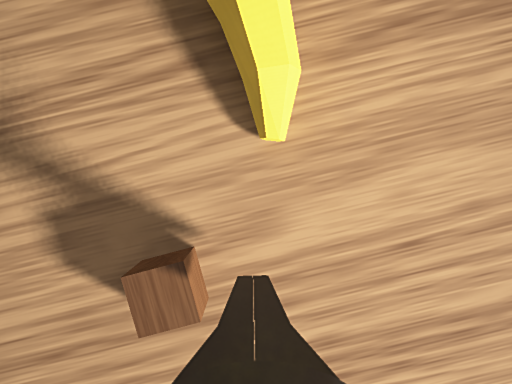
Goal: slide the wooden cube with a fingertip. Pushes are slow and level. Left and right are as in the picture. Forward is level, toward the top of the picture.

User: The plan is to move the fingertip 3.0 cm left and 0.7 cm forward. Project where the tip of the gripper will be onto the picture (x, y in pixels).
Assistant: (184, 264)

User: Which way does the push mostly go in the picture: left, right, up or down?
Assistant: left

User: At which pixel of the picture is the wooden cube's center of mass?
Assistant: (168, 288)

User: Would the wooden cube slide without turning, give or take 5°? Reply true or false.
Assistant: false

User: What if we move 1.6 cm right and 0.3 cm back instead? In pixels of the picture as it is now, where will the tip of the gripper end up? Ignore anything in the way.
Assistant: (288, 285)

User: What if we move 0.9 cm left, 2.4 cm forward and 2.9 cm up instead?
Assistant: (227, 239)
